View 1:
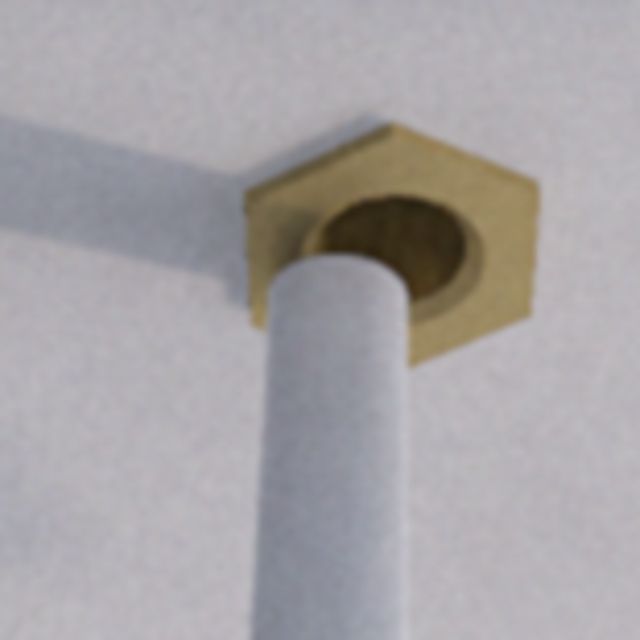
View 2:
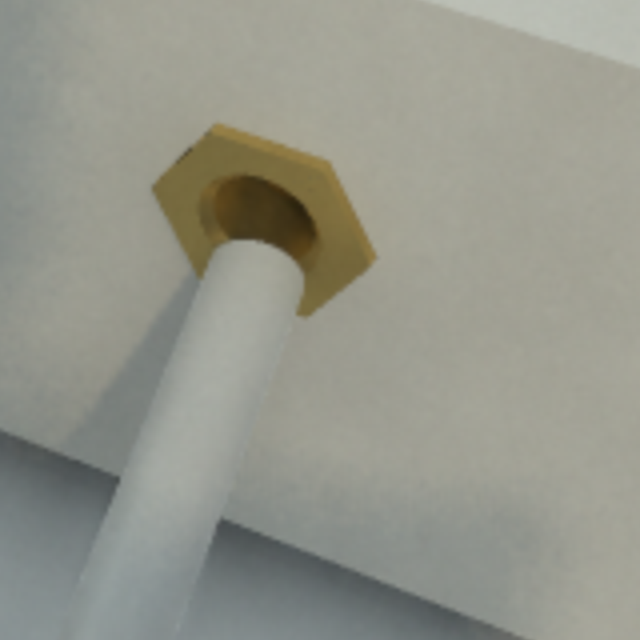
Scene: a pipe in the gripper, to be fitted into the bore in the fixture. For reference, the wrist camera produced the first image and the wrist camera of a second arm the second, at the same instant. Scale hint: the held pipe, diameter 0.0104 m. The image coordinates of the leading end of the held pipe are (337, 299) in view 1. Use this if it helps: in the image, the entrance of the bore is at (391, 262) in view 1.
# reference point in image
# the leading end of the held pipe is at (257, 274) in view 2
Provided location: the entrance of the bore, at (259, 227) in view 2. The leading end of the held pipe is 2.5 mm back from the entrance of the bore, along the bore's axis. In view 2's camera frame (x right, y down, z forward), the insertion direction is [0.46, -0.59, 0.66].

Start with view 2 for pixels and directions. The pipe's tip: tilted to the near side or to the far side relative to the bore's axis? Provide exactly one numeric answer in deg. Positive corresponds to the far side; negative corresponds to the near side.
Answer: -2

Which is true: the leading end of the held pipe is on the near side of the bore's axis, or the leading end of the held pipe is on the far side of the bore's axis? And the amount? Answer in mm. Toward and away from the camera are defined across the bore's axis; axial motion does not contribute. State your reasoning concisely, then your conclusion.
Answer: View 2: tip at (257, 274), bore at (259, 227)
View 1: tip at (337, 299), bore at (391, 262)
Let g be the gap along the axis, d the offset away from view 2's camera, and s the offset to the right in view 2
s ≈ 2.5 mm
In view 2 it looks 4.3 mm out along the axis: 0.74 g + 0.67 d = 4.3
In view 1 it looks 2.3 mm out along the axis: 0.69 g - 0.29 d + 0.66 s = 2.3
Solving: g = 2.5 mm, d = 3.7 mm
Answer: Far side, 3.7 mm
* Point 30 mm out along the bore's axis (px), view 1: (423, 584)
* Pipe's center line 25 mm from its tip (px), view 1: (328, 594)
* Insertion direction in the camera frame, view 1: [-0.01, -0.64, 0.77]
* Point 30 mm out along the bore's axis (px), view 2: (137, 418)
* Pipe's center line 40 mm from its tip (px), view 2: (140, 574)
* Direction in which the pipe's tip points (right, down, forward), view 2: [0.34, -0.68, 0.65]
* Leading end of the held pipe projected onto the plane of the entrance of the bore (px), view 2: (266, 259)
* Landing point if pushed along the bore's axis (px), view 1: (335, 276)

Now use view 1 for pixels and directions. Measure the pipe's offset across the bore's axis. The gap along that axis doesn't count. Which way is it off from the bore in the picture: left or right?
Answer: Left

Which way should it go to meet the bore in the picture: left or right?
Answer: Right
